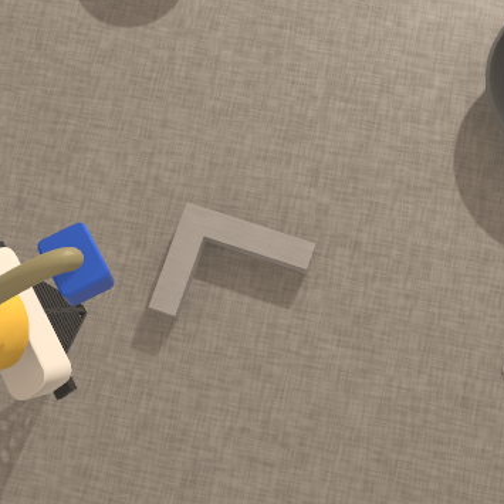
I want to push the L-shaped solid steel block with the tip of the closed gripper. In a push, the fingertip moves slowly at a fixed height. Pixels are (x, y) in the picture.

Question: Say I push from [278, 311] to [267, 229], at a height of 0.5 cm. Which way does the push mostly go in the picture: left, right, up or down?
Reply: up

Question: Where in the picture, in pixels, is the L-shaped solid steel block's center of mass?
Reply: [220, 251]

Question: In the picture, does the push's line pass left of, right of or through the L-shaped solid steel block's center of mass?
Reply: Right of it

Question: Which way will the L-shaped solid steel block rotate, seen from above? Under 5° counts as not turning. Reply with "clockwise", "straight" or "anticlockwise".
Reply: anticlockwise
